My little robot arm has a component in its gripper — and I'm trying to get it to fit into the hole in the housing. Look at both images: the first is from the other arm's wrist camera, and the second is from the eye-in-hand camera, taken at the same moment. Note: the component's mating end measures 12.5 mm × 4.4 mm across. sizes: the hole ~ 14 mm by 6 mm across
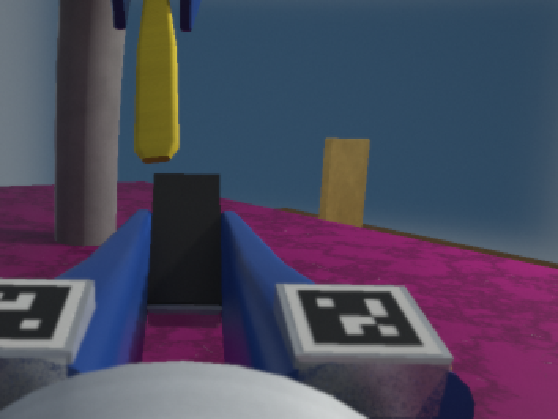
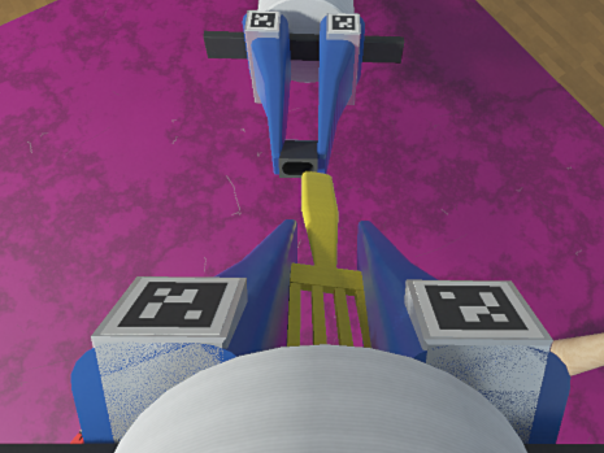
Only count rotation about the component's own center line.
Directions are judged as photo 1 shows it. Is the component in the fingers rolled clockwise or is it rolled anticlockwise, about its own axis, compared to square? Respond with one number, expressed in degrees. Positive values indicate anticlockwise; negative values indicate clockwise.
8
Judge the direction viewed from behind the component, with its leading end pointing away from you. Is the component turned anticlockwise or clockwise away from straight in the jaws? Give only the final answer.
clockwise
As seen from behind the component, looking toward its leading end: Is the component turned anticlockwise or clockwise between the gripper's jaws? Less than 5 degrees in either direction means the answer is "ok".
clockwise
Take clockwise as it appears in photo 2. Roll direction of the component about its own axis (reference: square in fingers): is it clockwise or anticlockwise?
clockwise
